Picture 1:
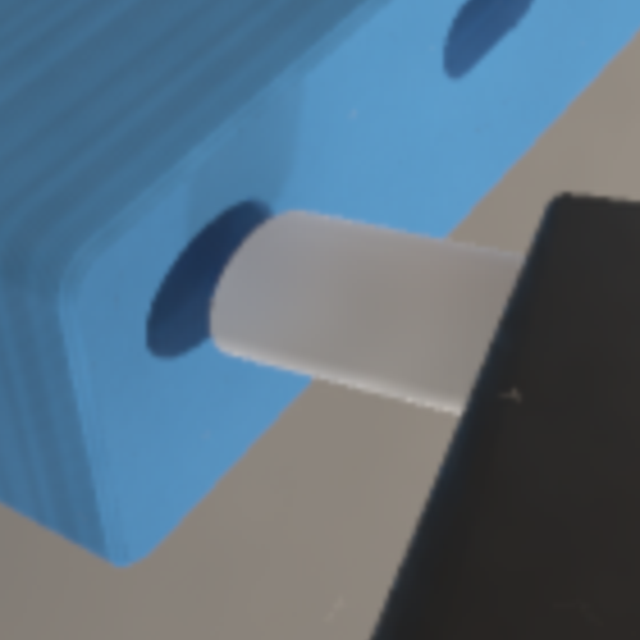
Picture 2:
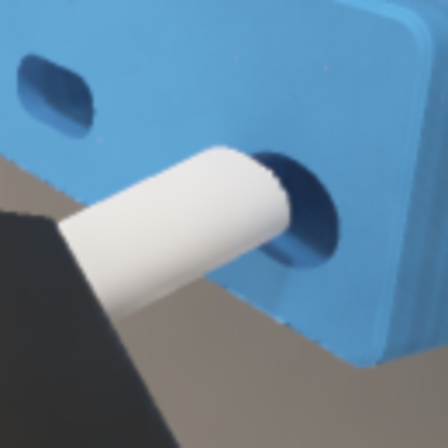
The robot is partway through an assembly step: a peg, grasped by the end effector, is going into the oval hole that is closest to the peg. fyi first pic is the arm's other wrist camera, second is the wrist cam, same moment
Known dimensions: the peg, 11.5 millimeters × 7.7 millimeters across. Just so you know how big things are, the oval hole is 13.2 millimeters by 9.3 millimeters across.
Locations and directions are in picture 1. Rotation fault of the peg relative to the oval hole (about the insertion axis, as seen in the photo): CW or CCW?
CCW
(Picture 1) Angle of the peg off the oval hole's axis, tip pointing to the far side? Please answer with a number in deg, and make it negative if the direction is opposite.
13
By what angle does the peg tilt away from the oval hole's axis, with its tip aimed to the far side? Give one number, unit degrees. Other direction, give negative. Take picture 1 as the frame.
13
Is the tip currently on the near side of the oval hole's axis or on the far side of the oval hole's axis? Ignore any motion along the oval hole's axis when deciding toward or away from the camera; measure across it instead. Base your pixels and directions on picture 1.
Far side
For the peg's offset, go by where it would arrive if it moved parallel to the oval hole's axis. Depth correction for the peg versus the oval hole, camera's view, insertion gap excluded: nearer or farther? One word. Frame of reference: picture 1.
nearer
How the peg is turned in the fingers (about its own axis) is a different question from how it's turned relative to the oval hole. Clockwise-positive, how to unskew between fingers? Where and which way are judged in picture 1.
+17°
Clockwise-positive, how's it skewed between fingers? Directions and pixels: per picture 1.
-17°
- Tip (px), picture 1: (259, 279)
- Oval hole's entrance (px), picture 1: (212, 278)
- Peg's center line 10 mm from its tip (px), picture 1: (379, 307)
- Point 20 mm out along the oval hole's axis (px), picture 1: (476, 400)
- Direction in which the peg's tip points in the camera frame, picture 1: [-0.85, -0.13, 0.51]
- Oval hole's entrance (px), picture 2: (282, 209)
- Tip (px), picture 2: (248, 188)
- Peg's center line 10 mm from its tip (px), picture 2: (154, 236)
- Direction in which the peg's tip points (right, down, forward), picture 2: [0.85, -0.38, 0.38]
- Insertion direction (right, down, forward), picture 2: [0.87, -0.13, 0.48]
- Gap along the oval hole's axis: 2 mm
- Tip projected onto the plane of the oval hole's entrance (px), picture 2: (264, 185)
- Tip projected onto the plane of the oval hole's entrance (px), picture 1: (237, 269)
